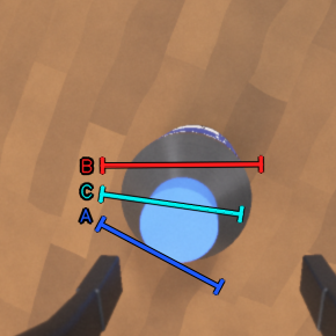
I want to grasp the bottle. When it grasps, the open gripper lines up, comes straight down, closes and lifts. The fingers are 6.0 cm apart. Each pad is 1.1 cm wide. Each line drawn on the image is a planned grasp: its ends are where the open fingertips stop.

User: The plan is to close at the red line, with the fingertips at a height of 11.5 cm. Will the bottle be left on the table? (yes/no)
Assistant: yes
